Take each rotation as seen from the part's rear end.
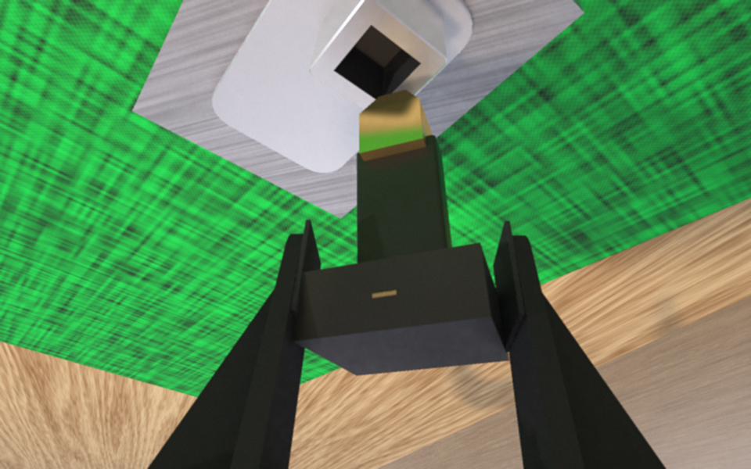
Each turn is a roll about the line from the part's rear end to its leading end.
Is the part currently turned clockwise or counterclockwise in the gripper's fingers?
Counterclockwise
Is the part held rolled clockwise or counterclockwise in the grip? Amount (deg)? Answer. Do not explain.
Counterclockwise, 16°
